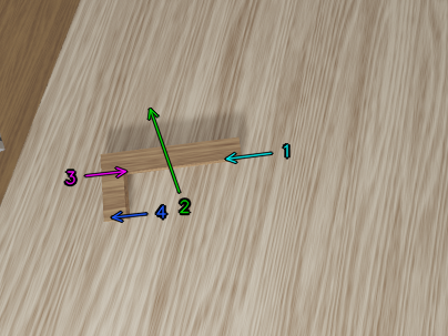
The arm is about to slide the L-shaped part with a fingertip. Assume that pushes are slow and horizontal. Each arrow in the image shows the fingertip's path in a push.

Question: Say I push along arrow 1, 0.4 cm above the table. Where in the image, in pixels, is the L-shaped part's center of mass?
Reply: (158, 166)

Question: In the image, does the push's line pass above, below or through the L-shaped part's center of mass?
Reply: Through it

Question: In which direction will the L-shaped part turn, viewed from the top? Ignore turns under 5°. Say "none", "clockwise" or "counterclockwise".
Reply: none
